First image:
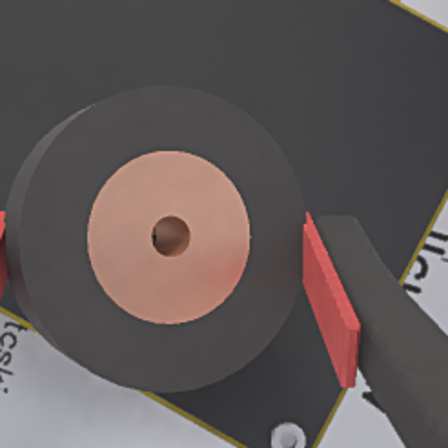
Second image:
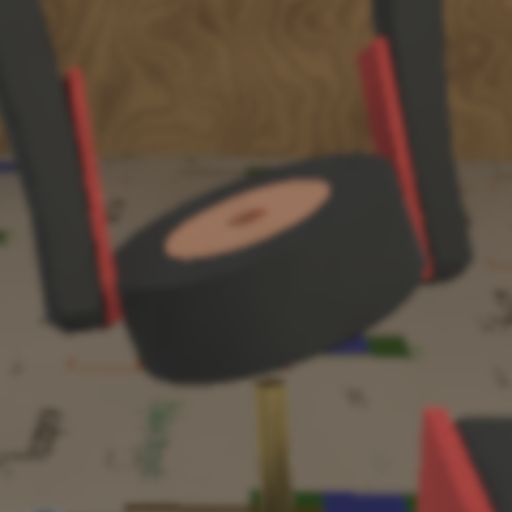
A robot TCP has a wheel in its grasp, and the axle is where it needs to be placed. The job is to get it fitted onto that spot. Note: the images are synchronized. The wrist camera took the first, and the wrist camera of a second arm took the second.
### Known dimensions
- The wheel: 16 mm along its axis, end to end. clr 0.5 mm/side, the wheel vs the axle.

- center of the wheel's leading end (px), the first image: (139, 235)
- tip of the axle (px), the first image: (160, 221)
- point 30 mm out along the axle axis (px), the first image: (163, 220)
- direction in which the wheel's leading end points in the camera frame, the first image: [-0.32, 0.09, 0.94]
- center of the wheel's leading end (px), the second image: (283, 314)
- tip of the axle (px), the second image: (269, 382)
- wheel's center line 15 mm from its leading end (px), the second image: (248, 222)
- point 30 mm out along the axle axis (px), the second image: (257, 181)
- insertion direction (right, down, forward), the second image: [0.07, 0.98, 0.21]
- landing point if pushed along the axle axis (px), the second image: (287, 375)
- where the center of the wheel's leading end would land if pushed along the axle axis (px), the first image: (139, 234)

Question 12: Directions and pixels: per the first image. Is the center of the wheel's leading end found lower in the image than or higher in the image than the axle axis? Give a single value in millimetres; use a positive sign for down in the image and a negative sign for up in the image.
2.3

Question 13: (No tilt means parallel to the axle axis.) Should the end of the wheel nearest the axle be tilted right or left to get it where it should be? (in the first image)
right

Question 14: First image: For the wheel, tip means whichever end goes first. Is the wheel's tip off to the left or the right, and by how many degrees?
The left, 18°

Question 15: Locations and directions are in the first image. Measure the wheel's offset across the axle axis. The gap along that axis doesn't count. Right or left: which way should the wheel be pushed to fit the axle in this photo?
It should be pushed to the right.

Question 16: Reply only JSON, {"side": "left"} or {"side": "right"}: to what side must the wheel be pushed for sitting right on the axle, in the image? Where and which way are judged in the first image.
{"side": "right"}

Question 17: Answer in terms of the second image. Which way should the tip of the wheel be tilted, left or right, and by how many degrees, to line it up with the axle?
Left, 17 degrees
